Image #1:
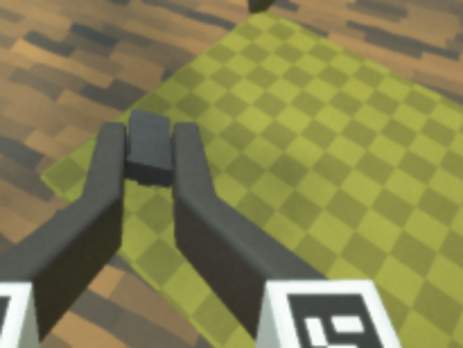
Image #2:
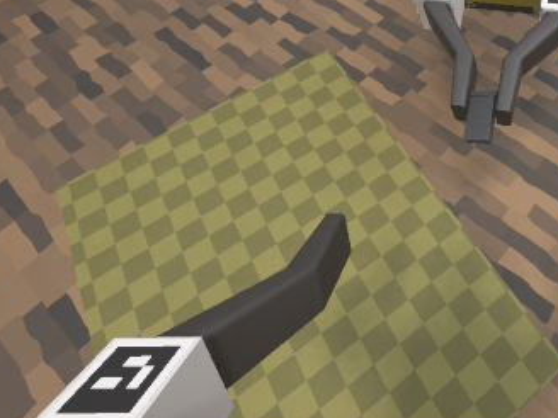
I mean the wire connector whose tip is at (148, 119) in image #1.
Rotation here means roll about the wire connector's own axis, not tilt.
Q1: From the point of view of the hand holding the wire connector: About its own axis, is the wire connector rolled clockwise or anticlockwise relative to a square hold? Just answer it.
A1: clockwise
